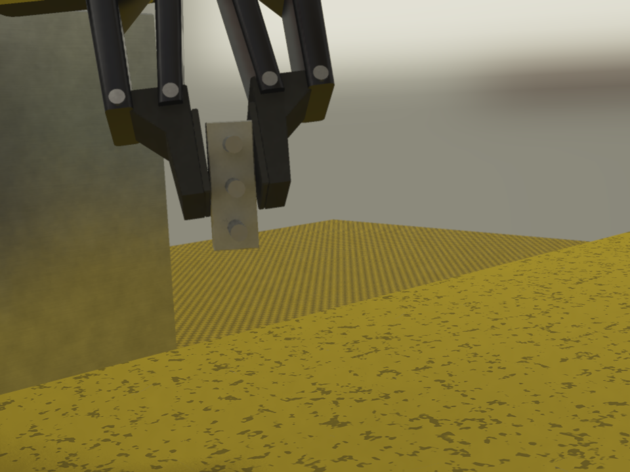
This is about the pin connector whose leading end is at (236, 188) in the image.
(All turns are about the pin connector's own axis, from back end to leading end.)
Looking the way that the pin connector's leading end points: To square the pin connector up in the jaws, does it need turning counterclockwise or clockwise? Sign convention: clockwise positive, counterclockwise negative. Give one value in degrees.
+4
